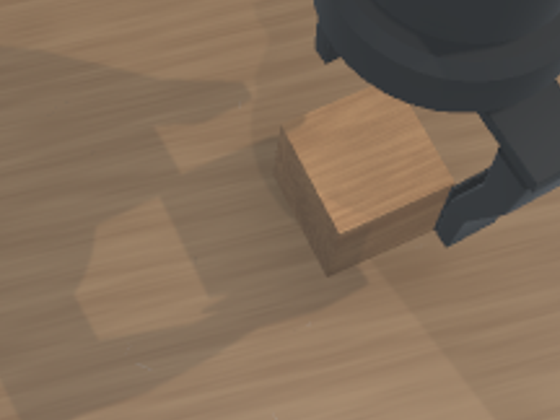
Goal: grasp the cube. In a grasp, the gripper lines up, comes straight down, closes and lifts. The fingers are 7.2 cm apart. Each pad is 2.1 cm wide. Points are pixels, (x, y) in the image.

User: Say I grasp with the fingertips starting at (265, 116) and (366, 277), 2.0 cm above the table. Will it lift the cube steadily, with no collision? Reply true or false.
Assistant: true
